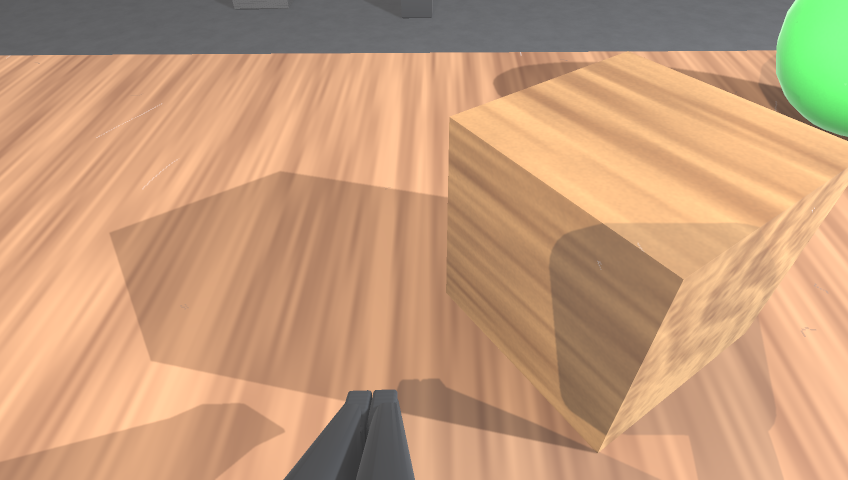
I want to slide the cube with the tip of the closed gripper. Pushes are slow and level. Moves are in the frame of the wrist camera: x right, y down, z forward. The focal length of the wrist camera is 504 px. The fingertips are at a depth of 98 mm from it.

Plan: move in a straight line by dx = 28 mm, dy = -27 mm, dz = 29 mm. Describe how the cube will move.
It slides, and turns clockwise by about 15° (seen from above).
